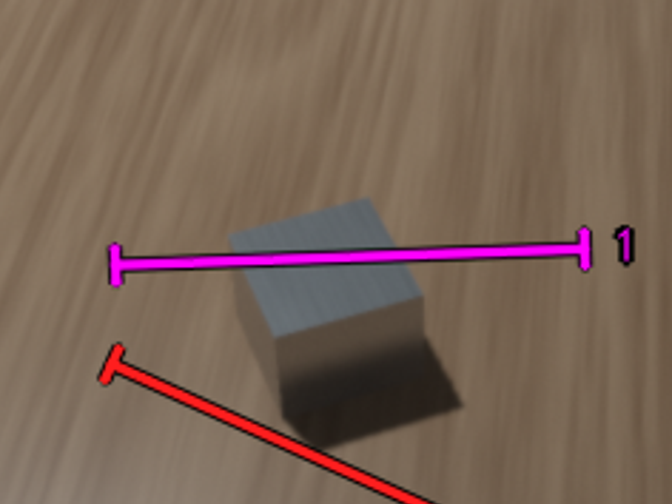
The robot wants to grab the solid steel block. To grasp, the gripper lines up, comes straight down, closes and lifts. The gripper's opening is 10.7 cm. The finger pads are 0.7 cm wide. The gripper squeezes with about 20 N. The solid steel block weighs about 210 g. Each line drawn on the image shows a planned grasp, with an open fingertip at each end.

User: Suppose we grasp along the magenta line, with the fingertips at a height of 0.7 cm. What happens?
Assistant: It slips out as the fingers close.
